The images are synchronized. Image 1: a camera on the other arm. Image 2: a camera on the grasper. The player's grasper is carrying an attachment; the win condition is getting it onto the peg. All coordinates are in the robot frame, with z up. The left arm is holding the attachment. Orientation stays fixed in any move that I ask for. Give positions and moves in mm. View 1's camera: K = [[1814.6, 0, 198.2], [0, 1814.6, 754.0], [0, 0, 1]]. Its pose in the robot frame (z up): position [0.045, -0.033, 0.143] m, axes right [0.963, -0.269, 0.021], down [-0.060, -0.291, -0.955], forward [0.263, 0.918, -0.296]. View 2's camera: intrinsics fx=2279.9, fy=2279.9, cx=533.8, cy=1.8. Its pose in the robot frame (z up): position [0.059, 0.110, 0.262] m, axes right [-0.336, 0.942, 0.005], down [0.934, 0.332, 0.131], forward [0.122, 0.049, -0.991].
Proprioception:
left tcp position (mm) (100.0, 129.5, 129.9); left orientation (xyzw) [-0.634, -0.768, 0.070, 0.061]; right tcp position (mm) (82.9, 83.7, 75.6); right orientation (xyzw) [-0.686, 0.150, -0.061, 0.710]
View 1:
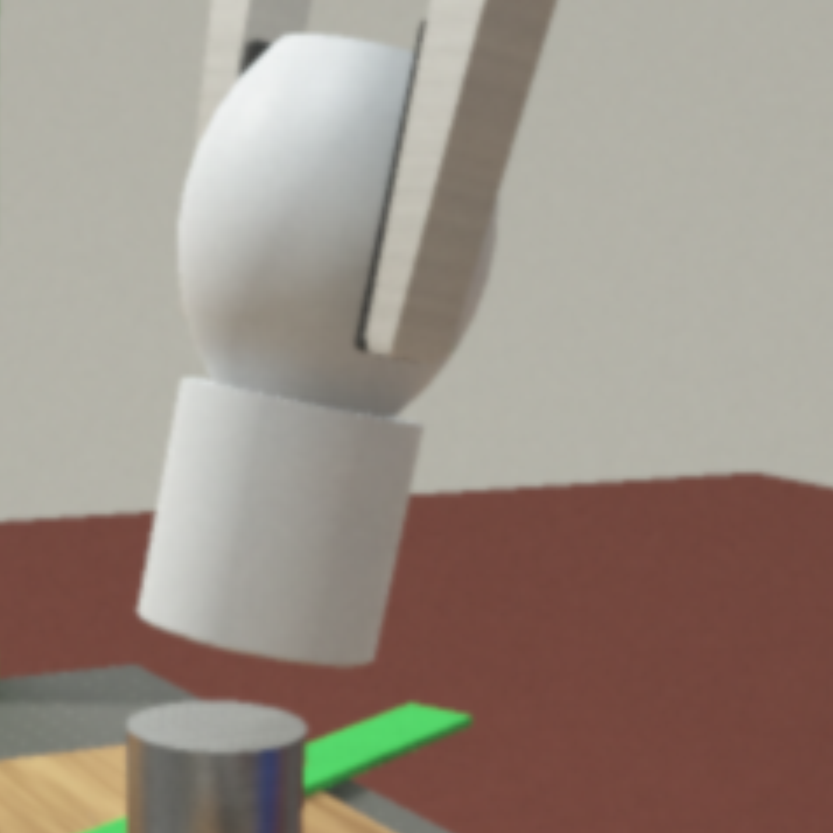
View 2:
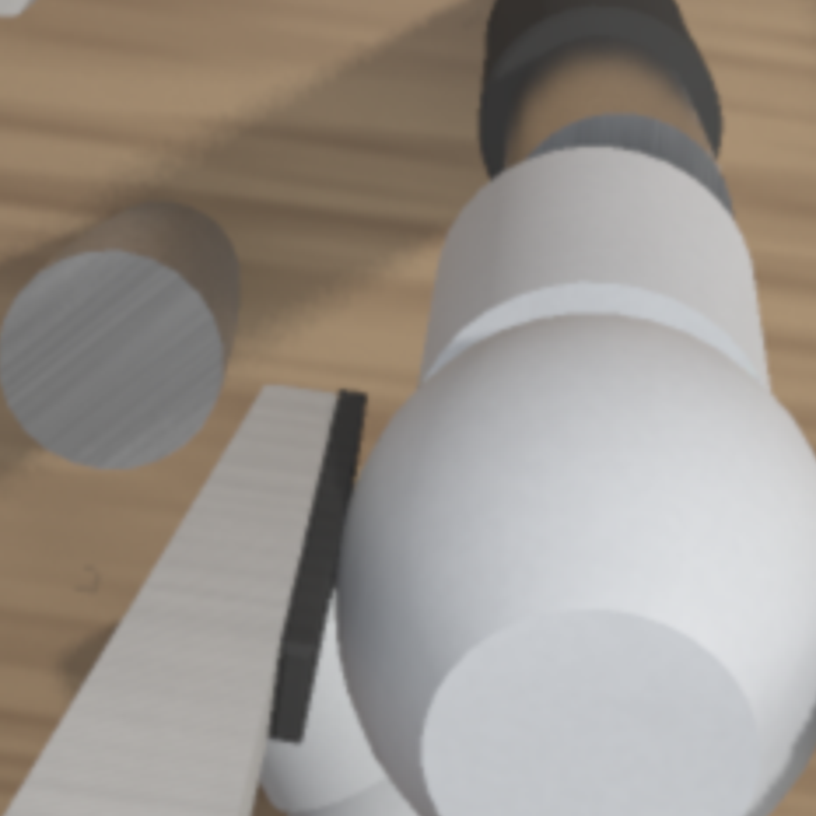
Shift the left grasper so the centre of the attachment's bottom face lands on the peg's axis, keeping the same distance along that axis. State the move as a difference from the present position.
(-3.4, 1.0, 0.0)
